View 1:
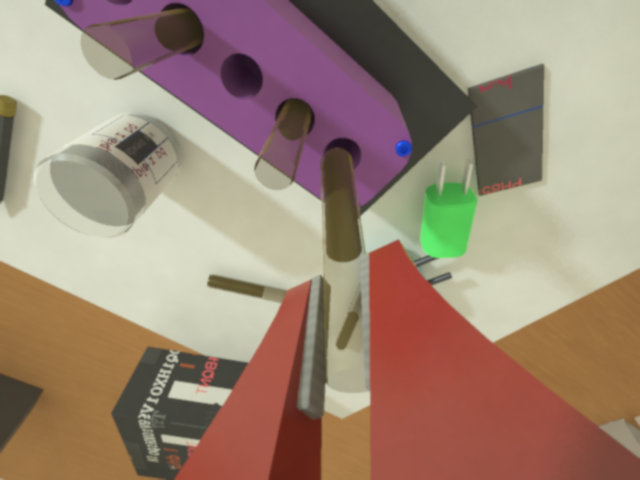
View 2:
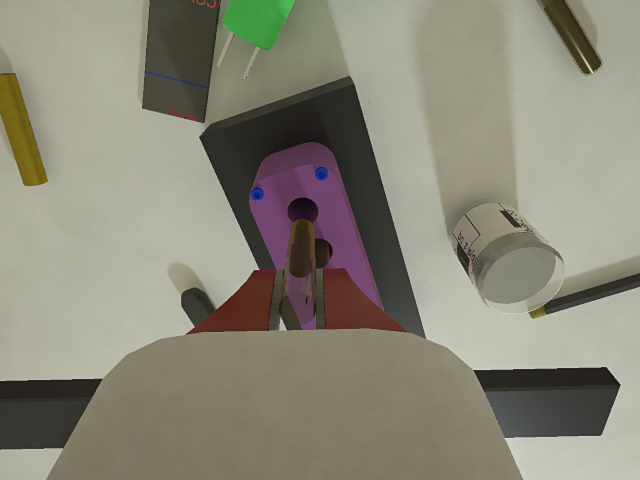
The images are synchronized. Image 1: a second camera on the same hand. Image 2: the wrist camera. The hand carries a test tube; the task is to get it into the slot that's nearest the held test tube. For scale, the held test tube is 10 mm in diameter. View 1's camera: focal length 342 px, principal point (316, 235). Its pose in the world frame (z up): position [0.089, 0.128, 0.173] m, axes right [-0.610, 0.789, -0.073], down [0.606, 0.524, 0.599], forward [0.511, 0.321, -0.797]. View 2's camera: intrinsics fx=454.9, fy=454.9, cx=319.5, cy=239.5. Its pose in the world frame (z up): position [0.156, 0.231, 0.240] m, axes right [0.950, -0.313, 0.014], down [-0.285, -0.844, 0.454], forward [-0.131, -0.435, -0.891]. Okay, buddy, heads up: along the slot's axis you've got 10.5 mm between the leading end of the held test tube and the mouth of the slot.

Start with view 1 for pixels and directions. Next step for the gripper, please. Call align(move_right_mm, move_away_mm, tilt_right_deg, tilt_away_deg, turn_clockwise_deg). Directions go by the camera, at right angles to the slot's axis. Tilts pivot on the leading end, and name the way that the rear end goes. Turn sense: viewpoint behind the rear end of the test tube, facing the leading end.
align(2.0, 2.9, -5, -7, 0)
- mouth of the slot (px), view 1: (342, 155)
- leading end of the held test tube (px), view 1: (336, 160)
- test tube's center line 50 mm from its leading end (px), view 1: (347, 287)
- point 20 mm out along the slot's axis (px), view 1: (341, 183)
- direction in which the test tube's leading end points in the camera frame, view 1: [-0.01, -0.69, 0.72]
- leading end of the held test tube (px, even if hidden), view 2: (302, 230)
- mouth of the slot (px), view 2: (302, 211)
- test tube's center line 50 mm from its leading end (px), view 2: (299, 278)
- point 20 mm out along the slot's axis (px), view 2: (301, 232)
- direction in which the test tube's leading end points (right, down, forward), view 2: [-0.02, -0.32, 0.95]
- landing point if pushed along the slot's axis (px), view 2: (302, 219)
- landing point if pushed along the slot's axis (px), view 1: (337, 147)
